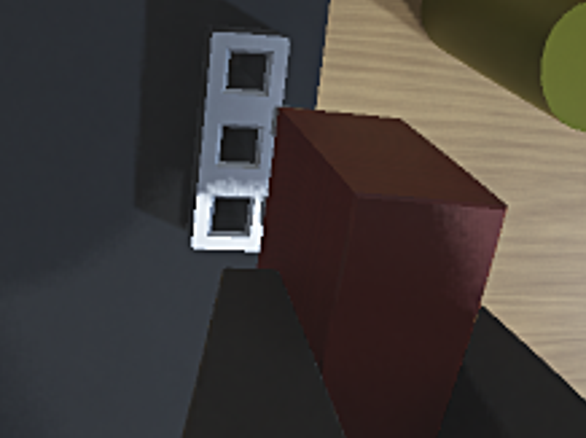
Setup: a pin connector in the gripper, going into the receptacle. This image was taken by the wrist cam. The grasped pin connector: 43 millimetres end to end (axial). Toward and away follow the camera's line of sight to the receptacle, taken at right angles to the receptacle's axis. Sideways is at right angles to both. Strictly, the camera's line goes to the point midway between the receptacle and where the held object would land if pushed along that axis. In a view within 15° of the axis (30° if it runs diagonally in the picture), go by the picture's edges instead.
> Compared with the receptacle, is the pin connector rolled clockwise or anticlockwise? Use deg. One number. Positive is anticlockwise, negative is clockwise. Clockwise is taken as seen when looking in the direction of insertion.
0
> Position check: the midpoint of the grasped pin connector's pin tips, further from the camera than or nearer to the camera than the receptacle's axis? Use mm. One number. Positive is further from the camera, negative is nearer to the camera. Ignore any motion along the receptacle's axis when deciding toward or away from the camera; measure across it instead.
0.7
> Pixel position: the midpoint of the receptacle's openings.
[239, 146]
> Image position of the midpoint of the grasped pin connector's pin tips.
[273, 208]
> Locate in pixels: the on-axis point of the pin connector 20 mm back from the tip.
[315, 279]
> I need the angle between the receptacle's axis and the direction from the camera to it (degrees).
21
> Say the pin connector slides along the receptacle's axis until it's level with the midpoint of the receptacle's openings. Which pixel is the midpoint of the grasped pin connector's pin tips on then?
[238, 151]
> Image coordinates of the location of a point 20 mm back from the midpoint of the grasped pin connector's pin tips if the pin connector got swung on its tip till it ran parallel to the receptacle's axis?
[315, 279]
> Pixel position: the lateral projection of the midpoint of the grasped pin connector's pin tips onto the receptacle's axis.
[274, 203]
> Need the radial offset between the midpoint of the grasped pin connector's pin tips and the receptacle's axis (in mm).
0.8
